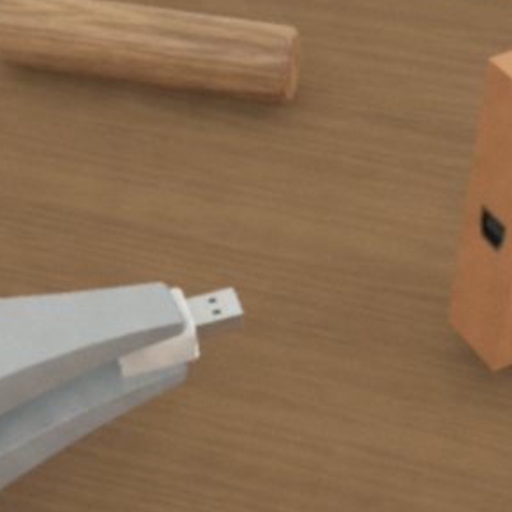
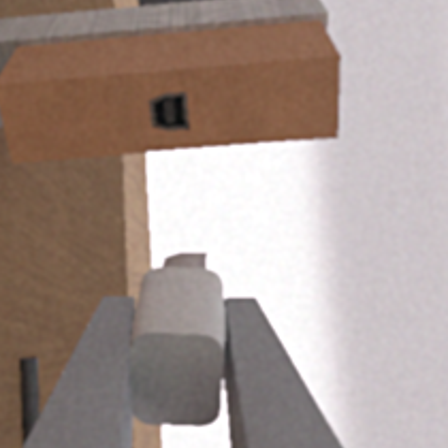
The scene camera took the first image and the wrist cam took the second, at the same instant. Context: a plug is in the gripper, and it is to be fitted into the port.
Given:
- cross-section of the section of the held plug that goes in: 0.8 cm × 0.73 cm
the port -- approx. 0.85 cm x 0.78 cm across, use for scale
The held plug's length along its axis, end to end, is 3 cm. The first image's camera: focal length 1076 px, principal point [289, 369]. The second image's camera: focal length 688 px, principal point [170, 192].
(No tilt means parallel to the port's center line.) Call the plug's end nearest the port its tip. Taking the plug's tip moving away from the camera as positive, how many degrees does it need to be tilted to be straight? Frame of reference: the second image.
-10°

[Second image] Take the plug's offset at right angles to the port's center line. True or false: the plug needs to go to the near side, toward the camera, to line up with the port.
False
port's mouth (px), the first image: [491, 230]
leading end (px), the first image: [238, 309]
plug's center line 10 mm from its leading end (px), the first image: [197, 320]
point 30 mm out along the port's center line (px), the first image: [392, 269]
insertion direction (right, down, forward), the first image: [0.88, -0.37, 0.31]
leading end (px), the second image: [185, 272]
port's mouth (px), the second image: [169, 112]
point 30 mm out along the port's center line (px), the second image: [166, 168]
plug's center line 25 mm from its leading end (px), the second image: [178, 359]
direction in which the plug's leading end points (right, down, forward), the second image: [0.06, -0.36, 0.93]
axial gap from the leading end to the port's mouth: 71.2 mm
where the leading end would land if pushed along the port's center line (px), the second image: [185, 103]
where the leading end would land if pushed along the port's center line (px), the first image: [489, 211]

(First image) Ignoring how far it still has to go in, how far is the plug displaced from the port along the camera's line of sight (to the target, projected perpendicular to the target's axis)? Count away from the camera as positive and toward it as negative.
-1.9 mm
